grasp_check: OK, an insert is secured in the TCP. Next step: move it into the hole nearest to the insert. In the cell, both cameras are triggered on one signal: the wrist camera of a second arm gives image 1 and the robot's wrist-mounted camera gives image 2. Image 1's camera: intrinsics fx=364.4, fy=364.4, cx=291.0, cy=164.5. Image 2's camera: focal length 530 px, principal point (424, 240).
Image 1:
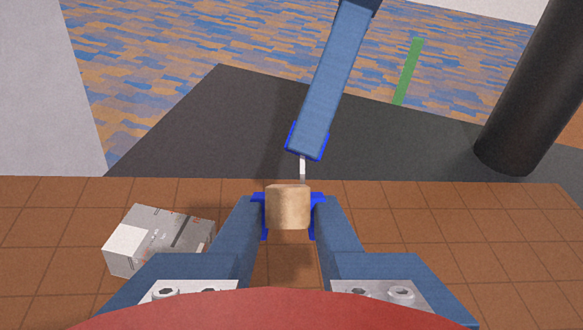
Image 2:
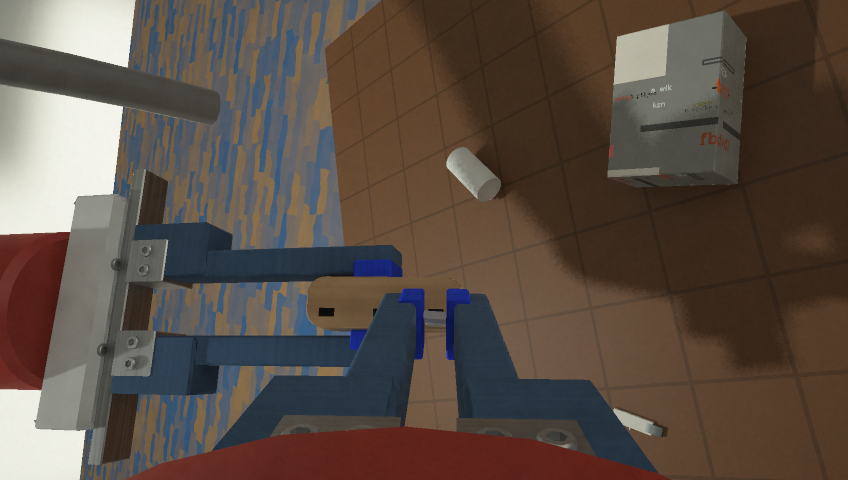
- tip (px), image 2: (435, 323)
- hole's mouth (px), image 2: (435, 313)
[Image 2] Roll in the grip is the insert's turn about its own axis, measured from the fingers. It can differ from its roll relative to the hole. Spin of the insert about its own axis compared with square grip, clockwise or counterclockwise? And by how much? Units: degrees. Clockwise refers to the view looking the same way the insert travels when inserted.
clockwise, 3.9 degrees
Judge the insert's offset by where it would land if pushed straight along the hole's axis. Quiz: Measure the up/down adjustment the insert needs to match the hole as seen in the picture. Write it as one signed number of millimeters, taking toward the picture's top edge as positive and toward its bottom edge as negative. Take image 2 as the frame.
+3.5 mm
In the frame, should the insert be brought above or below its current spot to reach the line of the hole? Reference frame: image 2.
Above
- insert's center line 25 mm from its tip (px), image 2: (435, 315)
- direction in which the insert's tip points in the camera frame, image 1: [0.01, 1.00, -0.03]
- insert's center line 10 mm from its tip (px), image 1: (302, 164)
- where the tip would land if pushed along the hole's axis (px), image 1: (302, 184)
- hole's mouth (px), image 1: (295, 184)
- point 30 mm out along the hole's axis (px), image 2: (435, 302)
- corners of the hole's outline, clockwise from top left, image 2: (427, 308), (443, 309), (443, 317), (427, 317)
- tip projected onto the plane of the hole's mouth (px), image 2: (435, 323)
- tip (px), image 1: (302, 184)
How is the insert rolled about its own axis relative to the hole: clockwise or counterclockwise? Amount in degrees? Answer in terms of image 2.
clockwise, 3.9 degrees
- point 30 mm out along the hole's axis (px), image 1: (295, 125)
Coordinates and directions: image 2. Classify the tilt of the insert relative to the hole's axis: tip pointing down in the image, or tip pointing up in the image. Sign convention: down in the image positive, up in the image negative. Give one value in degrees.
0.4
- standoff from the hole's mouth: 0.02 cm
